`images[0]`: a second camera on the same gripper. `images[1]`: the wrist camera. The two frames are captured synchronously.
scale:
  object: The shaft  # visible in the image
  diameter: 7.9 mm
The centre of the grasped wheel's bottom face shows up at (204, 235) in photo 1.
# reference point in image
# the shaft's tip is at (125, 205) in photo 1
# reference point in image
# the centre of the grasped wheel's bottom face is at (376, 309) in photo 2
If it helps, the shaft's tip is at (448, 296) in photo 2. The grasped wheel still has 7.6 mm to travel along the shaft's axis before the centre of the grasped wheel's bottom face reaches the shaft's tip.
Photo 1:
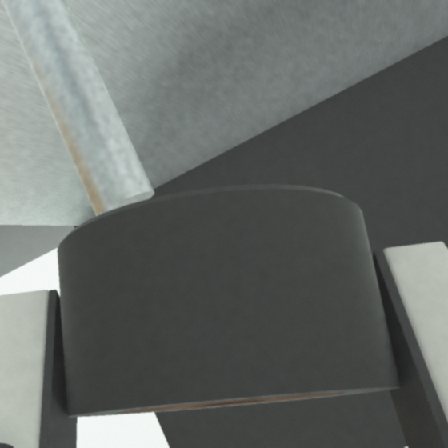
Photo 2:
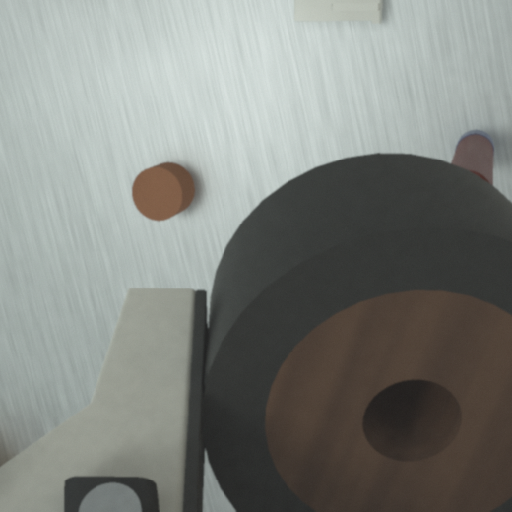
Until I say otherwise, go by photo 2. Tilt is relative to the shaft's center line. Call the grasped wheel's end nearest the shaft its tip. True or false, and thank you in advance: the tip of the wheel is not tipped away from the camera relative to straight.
True

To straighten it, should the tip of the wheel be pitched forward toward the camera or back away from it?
The tip should be pitched back away from the camera.
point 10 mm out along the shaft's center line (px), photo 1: (158, 277)
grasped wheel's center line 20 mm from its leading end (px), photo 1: (227, 403)
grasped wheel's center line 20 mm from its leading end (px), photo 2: (412, 421)
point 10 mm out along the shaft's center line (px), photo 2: (443, 324)
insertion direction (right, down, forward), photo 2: [0.29, -0.22, 0.93]
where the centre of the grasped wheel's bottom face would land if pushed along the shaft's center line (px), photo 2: (385, 290)
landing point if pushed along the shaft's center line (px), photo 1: (178, 181)
